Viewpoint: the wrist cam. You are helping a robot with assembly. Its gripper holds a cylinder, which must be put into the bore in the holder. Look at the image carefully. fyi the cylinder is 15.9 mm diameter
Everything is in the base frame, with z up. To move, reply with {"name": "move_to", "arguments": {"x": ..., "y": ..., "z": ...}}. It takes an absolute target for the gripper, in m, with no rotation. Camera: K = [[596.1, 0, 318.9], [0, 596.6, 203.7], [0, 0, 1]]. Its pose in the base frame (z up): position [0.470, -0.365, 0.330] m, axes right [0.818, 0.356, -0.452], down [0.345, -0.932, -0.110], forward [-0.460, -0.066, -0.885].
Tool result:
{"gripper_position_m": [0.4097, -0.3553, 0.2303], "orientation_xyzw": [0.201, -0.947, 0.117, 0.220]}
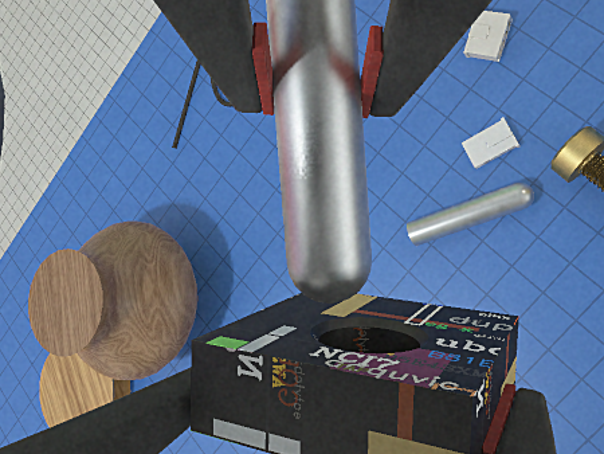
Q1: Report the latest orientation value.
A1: [0.201, -0.947, 0.117, 0.220]
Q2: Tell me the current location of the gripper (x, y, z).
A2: [0.4097, -0.3553, 0.2303]
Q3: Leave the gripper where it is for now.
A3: {"name": "move_to", "arguments": {"x": 0.4097, "y": -0.3553, "z": 0.2303}}
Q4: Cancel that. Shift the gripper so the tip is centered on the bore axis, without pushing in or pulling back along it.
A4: {"name": "move_to", "arguments": {"x": 0.4144, "y": -0.3528, "z": 0.2244}}
